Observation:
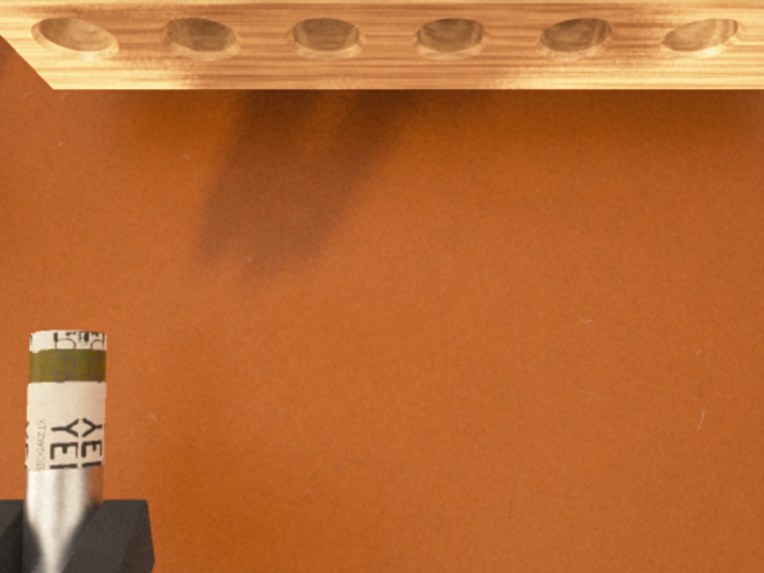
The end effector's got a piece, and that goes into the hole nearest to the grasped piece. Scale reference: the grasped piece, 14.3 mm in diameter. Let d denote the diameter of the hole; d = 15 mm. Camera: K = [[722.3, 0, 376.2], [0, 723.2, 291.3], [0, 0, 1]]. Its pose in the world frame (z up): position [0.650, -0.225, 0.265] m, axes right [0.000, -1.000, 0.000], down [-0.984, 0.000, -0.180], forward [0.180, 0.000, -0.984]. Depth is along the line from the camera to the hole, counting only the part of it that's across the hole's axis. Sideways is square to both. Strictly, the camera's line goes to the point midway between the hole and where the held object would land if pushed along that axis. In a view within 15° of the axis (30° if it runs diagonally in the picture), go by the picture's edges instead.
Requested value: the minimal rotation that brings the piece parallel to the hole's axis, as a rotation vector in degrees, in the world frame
[0, 2, -2]
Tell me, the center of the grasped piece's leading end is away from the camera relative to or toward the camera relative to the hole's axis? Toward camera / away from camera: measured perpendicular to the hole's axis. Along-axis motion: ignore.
Toward
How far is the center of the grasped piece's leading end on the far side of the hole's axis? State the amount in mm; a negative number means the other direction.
-1.4
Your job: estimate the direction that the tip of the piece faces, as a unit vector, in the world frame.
[1.00, 0.04, 0.03]
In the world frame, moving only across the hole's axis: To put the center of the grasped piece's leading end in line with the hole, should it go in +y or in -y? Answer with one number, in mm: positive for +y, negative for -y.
3.4
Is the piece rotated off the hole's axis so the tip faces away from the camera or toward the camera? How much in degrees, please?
Toward, 1 deg
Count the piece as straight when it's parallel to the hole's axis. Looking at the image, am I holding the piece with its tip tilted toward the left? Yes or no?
Yes
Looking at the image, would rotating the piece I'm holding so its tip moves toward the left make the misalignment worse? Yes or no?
Yes
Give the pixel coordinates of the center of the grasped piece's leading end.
(69, 333)
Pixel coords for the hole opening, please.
(75, 40)
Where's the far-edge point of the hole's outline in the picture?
(75, 56)
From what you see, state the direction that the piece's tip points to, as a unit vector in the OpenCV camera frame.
[-0.04, -0.99, 0.15]
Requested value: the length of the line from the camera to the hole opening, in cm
17.9 cm
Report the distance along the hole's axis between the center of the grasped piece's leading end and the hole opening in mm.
64.2 mm
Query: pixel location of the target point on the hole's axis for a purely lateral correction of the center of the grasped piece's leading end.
(52, 333)
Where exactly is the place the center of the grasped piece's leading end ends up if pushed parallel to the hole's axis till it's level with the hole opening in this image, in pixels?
(91, 40)
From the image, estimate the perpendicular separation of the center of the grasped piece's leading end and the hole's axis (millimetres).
3.4 mm
